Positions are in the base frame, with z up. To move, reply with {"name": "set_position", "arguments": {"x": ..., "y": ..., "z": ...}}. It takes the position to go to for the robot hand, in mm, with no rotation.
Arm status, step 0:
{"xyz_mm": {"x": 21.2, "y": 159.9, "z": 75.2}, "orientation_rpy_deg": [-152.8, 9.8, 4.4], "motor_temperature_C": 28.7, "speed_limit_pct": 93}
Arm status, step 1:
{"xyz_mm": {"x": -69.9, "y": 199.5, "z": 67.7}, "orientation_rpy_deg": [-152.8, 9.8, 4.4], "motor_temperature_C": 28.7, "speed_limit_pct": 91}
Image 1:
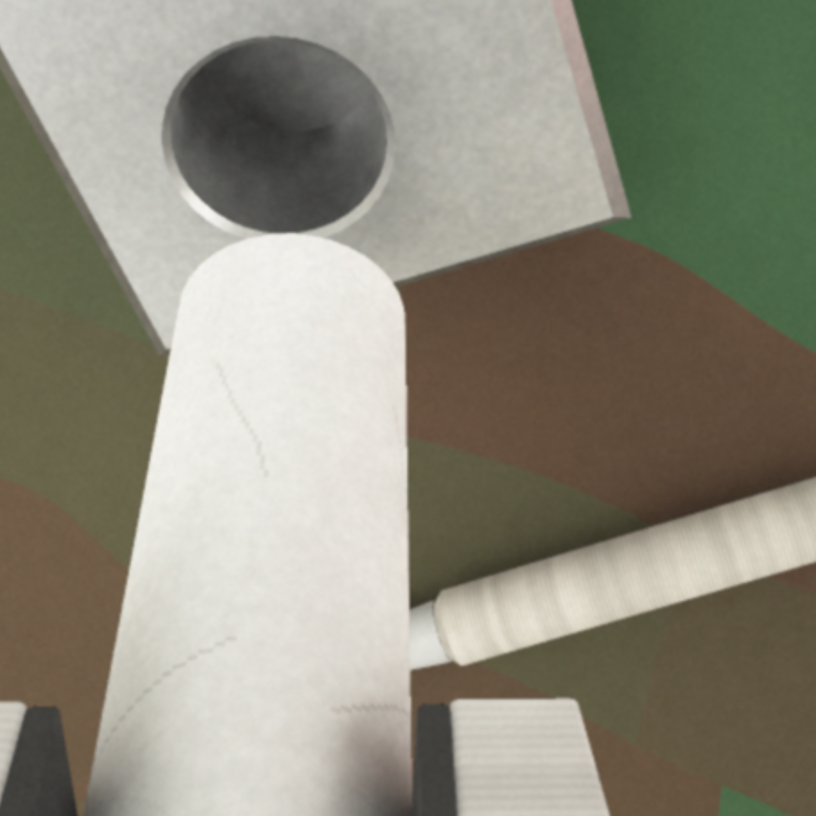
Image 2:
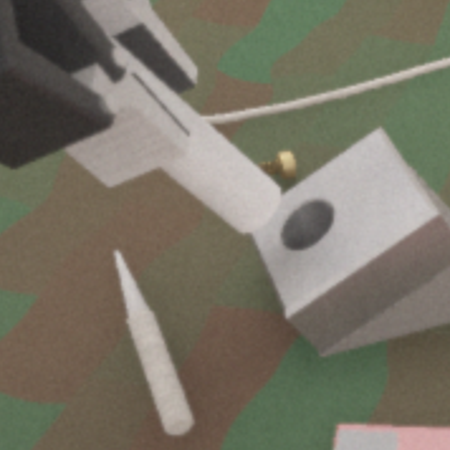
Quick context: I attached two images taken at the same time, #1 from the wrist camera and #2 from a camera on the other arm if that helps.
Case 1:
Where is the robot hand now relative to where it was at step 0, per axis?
{"x": -91.1, "y": 39.6, "z": -7.5}
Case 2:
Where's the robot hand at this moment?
{"x": -69.9, "y": 199.5, "z": 67.7}
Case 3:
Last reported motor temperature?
28.7 C
